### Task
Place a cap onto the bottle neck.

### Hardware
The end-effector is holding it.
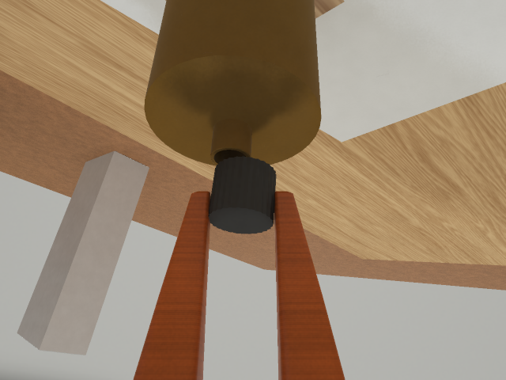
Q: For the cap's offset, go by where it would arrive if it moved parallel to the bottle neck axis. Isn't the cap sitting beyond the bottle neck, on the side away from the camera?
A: No
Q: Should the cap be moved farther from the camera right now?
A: Yes
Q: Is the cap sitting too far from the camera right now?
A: No
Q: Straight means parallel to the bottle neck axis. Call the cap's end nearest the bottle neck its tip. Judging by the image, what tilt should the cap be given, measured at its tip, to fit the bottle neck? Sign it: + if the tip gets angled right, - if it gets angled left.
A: -3°
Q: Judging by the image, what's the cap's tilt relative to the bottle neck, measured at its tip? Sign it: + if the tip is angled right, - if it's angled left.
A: 3°
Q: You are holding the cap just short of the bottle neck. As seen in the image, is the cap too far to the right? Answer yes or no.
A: Yes
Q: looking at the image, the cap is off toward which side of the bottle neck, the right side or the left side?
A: the right side
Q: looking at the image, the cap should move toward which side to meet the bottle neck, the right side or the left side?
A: the left side
